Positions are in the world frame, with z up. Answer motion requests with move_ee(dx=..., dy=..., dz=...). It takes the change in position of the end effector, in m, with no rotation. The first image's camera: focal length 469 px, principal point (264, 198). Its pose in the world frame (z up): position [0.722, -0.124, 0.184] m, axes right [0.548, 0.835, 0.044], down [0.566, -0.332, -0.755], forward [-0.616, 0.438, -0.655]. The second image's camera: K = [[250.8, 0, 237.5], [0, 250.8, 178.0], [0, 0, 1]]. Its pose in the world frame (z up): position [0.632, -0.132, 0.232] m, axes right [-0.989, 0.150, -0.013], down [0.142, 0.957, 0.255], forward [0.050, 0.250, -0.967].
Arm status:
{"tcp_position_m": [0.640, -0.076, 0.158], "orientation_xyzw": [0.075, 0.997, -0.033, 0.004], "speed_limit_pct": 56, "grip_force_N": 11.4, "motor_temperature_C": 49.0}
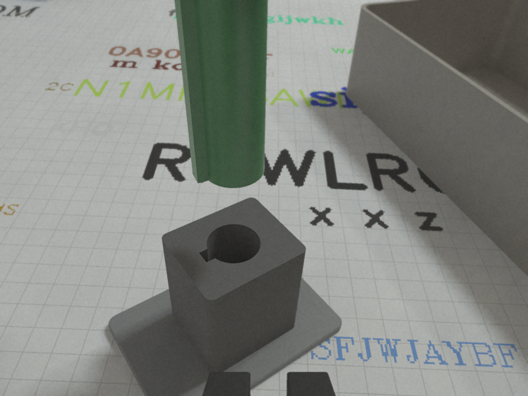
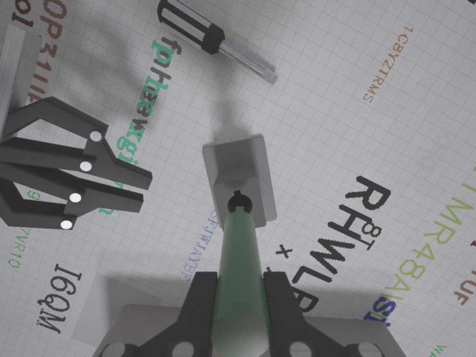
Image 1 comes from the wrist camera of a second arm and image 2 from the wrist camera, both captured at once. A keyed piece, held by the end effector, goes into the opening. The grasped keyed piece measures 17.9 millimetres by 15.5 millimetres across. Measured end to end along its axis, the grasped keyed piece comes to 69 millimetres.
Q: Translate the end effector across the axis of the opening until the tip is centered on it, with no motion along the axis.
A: move_ee(dx=0.000, dy=0.000, dz=0.000)
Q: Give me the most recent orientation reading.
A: [0.075, 0.997, -0.033, 0.004]
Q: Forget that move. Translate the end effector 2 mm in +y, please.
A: move_ee(dx=0.000, dy=0.002, dz=0.000)
